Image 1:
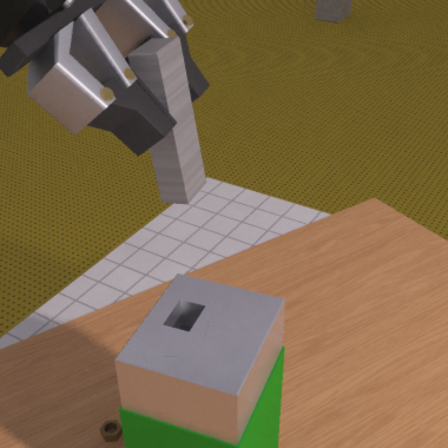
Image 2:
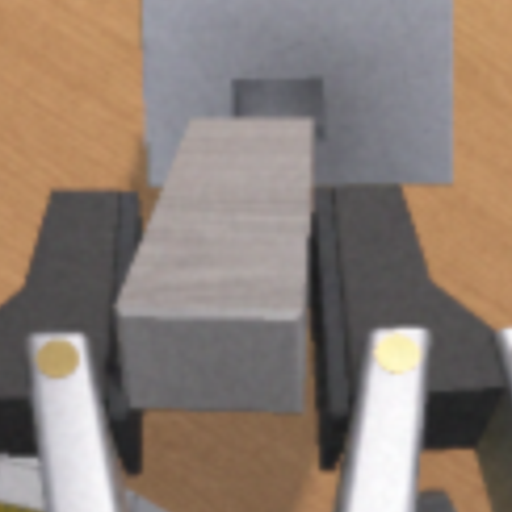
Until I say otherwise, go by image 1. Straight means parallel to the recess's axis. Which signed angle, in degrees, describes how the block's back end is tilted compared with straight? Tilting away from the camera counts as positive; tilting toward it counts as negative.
+3°

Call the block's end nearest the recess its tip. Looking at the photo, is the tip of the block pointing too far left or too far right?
It's pointing too far right.

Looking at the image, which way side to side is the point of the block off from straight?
Right

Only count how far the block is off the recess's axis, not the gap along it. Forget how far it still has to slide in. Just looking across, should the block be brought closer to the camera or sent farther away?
farther away

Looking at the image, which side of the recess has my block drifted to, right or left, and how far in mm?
Right, 3 mm

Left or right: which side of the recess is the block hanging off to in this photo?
right
